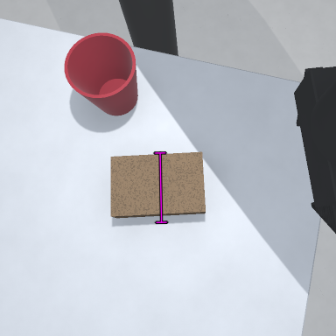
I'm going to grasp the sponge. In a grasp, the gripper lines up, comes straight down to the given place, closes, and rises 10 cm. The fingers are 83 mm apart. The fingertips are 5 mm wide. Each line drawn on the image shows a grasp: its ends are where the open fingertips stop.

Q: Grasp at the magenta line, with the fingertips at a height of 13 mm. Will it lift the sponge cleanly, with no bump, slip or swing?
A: Yes
